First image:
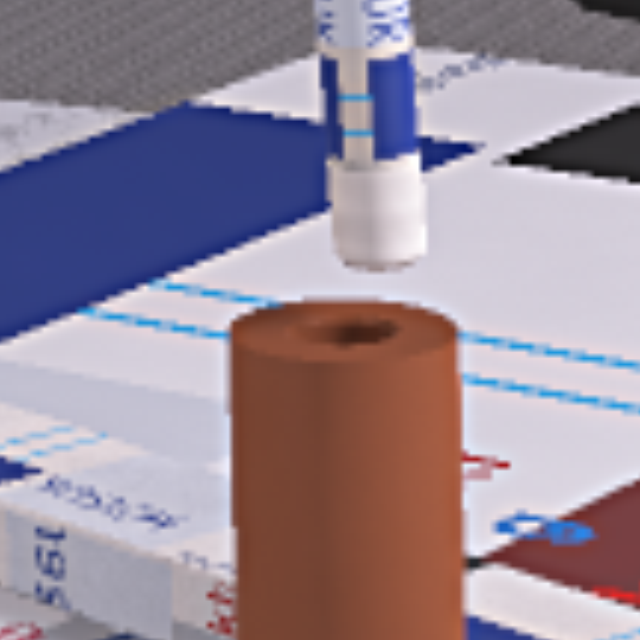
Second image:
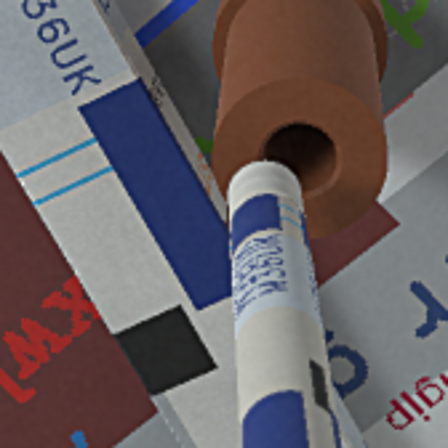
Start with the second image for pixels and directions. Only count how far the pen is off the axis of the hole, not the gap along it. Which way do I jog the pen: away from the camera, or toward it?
toward

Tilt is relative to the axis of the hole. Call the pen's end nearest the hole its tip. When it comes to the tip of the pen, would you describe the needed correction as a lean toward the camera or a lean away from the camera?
Toward

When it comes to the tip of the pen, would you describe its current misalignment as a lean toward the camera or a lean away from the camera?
Away

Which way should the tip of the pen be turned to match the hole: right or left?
Right

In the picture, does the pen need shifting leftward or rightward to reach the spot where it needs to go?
It needs shifting rightward.

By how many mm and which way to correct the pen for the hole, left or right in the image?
4.1 mm right

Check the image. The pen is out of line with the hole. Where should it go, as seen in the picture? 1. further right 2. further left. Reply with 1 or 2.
1
